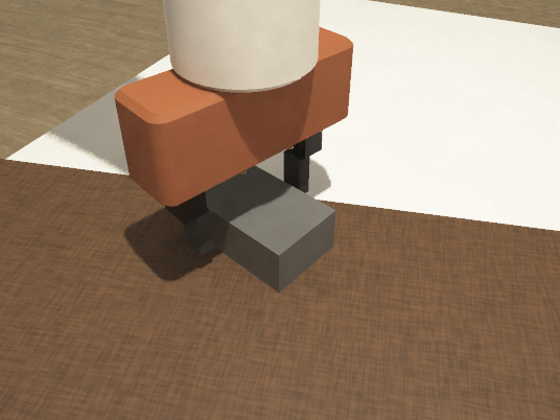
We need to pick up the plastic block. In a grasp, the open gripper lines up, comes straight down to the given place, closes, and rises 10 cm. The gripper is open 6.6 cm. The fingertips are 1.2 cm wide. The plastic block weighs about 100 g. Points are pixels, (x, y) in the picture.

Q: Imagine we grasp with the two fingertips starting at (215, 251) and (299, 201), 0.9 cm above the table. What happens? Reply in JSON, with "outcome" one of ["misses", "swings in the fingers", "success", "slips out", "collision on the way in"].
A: {"outcome": "success"}
